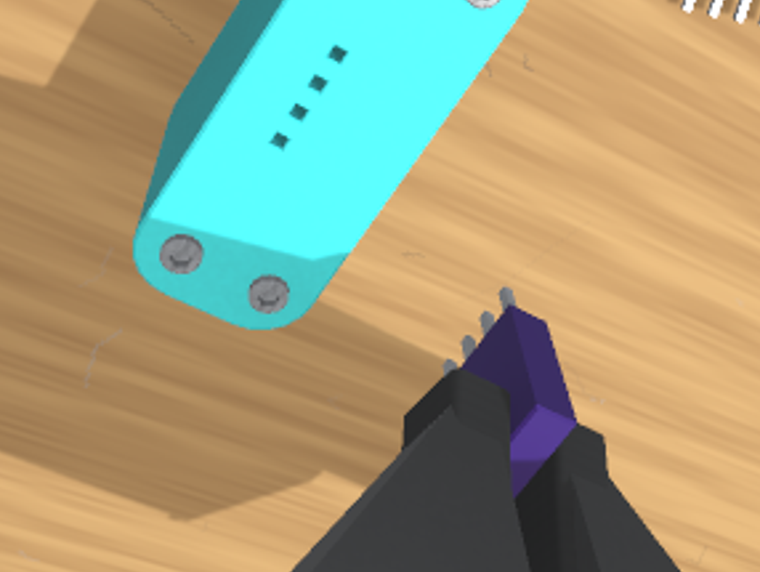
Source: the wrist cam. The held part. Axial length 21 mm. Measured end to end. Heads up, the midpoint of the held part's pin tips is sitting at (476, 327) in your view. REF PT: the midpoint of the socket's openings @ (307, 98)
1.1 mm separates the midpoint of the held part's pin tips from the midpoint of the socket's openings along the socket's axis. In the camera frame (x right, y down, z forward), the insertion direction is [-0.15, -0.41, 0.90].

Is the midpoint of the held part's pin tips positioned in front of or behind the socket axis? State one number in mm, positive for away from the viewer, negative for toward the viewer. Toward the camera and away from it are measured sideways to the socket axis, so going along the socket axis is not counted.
28
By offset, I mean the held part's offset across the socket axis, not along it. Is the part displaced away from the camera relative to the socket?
Yes
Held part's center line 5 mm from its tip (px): (483, 357)
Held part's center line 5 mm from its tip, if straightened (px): (483, 357)
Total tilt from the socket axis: 0.4°
